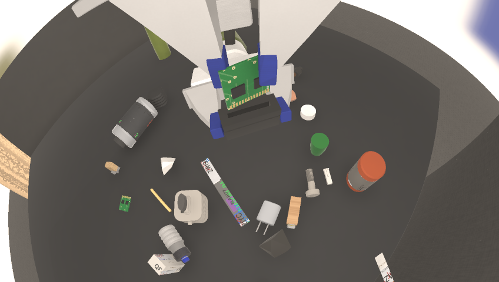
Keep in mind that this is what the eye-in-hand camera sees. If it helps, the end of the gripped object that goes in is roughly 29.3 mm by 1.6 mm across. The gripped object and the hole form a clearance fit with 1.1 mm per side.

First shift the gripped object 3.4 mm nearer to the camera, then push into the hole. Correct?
Not yet. That move goes the wrong way. Roll the gripped object 11° clockwise, as seen from its tail end. Shift the gripped object 3.4 mm further from the camera. Then push it straight in.
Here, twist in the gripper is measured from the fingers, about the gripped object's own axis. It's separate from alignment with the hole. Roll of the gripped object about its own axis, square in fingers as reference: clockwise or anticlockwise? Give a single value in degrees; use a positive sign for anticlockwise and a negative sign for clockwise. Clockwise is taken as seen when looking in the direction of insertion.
28
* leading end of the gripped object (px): [249, 99]
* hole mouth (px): [249, 109]
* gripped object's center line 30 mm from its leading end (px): [246, 64]
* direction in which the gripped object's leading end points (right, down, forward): [0.04, 0.39, 0.92]
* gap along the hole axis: 16.4 mm
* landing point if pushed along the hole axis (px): [250, 113]
